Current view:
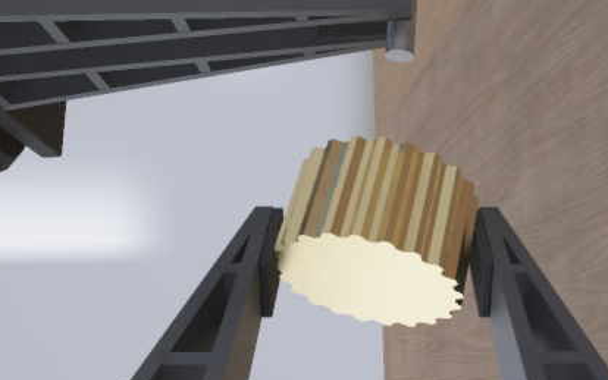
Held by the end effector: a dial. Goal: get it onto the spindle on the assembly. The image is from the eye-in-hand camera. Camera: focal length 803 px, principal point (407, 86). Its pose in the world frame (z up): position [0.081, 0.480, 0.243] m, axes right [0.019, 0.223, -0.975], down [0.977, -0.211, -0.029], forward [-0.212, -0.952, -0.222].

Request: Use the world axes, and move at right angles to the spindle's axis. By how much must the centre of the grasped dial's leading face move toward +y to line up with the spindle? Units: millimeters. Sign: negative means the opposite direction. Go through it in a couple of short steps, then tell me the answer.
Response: Move to the right ≈ 0.0 mm, along [0.09, 0.19, -0.98]
Move further from the camera ≈ 3.6 mm, along [0.20, -0.97, -0.17]
y: 0.0 × 0.19 + 3.6 × -0.97 = -3.5 mm
=> -3.5

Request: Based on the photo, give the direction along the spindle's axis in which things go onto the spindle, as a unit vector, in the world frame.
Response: [-0.98, -0.18, -0.12]

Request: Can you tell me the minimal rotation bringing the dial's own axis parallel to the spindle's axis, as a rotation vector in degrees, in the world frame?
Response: [0, 11, -13]

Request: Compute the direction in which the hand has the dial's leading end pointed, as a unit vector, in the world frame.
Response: [-0.87, -0.38, -0.31]

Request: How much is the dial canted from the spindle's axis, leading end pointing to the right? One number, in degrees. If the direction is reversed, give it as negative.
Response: +8

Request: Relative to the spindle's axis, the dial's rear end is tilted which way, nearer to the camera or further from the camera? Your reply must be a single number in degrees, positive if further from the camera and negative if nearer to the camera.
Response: -15

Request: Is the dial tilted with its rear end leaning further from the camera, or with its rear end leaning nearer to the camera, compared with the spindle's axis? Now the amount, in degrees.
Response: nearer, 15 deg

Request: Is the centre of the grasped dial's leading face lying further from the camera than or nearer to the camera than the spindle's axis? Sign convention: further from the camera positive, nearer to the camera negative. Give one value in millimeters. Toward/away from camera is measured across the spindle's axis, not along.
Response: -3.6

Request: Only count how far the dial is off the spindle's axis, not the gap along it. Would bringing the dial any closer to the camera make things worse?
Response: Yes
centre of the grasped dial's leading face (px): (389, 189)
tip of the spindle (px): (399, 56)
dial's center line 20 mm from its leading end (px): (366, 282)
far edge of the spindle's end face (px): (398, 62)
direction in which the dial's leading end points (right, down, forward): [0.20, -0.76, 0.61]

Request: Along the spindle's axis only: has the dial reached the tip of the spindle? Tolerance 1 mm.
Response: no
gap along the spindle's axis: 31.1 mm
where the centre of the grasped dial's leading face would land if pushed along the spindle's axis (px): (399, 48)
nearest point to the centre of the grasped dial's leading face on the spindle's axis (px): (389, 194)
